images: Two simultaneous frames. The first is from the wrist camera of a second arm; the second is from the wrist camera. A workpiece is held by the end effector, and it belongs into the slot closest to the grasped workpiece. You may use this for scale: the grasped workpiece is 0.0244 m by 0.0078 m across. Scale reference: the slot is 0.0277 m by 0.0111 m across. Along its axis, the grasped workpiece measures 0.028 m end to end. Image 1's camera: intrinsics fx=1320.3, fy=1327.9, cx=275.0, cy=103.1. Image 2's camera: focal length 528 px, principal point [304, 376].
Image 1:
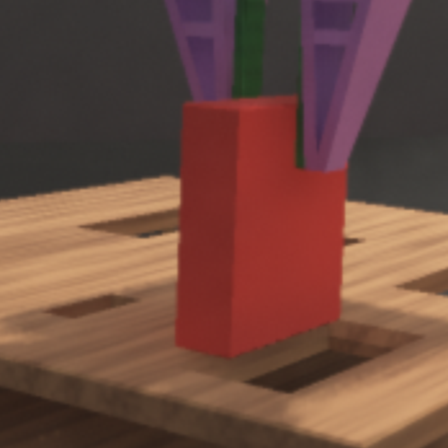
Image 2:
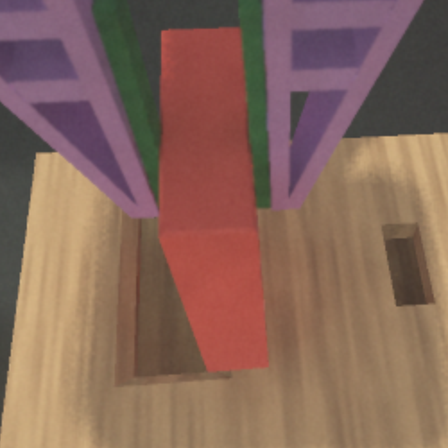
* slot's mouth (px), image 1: [308, 351]
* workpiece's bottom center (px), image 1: [261, 333]
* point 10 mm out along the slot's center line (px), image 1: [312, 266]
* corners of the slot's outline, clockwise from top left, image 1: [200, 367], [329, 321], [406, 336], [284, 386]
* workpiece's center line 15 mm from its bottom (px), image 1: [266, 210]
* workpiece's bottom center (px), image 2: [234, 289]
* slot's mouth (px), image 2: [173, 277]
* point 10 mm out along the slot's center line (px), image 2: [156, 232]
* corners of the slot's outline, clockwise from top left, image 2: [135, 200], [210, 196], [216, 365], [129, 372]
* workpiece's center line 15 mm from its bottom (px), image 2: [221, 218]
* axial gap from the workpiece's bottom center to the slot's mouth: 0.1 mm
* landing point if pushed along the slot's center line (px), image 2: [234, 290]
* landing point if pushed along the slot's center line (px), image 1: [261, 334]
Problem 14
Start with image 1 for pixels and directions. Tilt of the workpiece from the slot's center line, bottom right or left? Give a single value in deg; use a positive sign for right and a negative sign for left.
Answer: 0
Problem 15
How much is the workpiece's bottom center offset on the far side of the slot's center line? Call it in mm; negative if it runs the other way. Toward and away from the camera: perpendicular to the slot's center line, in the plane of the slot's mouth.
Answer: 6.7
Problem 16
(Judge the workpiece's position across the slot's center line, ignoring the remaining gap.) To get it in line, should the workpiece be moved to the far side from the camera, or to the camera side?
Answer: To the camera side, 6.7 mm.
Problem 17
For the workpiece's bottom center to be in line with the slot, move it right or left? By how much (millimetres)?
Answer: 5.7 mm right
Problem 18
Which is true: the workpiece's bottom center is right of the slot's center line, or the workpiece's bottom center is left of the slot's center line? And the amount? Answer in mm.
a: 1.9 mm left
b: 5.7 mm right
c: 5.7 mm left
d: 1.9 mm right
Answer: c
